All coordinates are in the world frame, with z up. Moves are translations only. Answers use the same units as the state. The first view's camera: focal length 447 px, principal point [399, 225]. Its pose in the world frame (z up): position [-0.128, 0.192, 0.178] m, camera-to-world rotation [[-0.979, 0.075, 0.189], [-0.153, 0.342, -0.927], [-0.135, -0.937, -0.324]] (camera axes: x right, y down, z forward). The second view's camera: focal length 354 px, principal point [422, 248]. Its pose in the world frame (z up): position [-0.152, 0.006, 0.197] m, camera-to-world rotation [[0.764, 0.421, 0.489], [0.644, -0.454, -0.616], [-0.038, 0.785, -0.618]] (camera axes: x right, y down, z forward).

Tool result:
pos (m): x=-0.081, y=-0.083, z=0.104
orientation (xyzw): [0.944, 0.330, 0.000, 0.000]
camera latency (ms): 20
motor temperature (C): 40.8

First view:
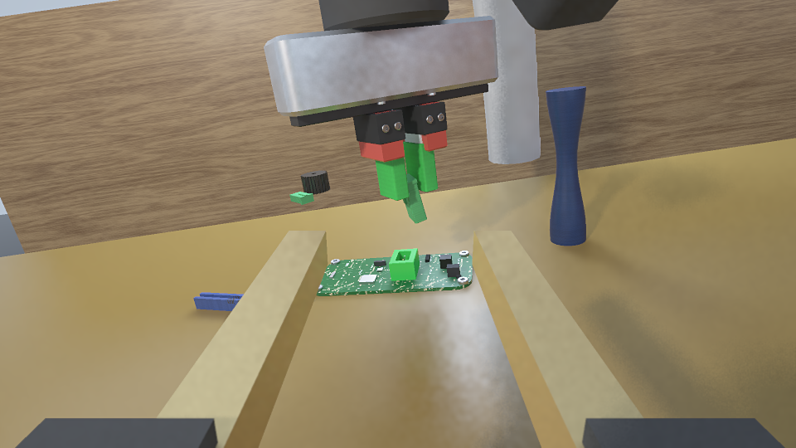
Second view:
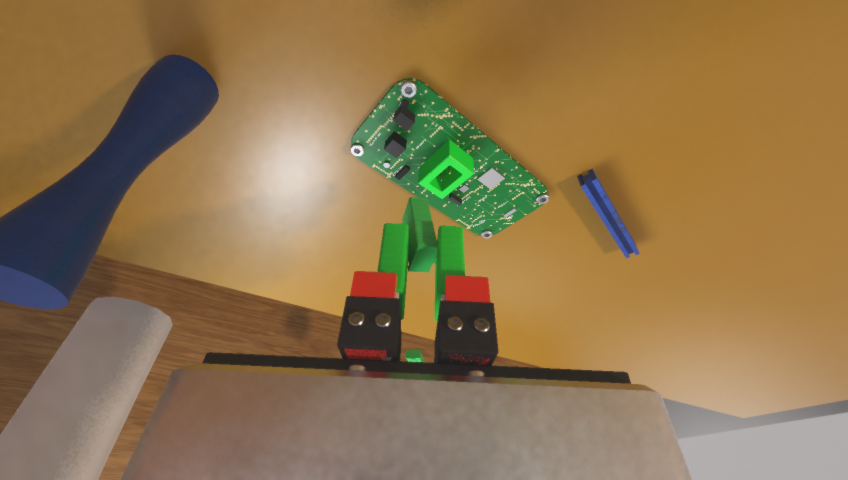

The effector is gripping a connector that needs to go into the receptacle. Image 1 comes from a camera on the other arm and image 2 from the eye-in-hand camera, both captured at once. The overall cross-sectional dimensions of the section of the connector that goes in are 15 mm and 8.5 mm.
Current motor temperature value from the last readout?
40.8 C
